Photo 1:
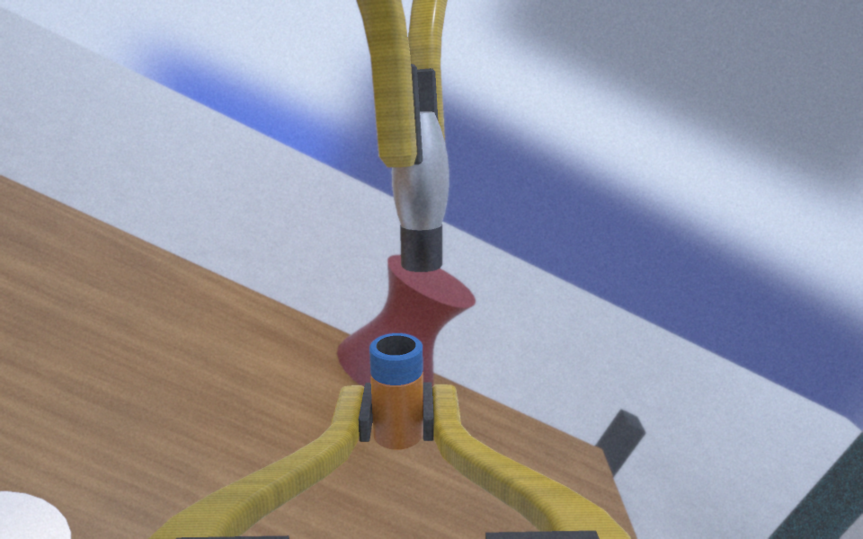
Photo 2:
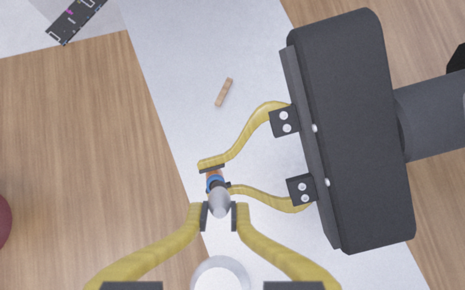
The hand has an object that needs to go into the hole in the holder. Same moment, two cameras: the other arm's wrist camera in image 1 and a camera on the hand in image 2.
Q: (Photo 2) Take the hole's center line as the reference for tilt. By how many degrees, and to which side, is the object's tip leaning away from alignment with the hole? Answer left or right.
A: 3 degrees, right
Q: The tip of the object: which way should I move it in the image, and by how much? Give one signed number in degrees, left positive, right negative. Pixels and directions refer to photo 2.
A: 3°
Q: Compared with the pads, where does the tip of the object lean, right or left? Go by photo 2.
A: Left
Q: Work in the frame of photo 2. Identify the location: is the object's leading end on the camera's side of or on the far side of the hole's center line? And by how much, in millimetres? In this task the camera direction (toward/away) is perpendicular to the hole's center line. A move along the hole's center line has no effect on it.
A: 6 mm to the camera's side
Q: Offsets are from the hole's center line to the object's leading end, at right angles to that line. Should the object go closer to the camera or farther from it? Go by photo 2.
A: Farther
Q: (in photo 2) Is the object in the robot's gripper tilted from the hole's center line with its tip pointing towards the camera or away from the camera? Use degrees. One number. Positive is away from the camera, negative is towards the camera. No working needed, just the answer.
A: -1
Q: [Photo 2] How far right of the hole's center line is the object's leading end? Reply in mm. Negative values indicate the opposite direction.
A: 1
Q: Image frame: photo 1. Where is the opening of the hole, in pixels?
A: (396, 345)
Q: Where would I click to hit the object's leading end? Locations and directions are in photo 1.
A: (421, 265)
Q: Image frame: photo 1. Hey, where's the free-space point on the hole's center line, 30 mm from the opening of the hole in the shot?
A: (392, 212)
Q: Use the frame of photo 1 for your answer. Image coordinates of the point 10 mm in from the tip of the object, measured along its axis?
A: (421, 217)
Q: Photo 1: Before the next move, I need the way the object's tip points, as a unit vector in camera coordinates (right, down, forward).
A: [0.01, 0.95, 0.32]
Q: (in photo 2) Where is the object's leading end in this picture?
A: (218, 187)
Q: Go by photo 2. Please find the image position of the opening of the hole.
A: (216, 186)
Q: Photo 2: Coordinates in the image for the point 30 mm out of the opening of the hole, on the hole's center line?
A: (219, 206)
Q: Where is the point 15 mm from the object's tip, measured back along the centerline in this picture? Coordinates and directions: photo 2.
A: (219, 199)
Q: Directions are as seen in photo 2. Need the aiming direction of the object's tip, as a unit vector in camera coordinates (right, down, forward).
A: [-0.05, -0.22, 0.97]
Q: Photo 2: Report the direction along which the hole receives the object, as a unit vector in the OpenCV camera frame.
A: [-0.10, -0.19, 0.98]
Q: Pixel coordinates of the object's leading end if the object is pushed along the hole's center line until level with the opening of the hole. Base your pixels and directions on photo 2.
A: (216, 176)
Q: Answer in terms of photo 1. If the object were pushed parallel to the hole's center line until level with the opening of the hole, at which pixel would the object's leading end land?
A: (422, 349)
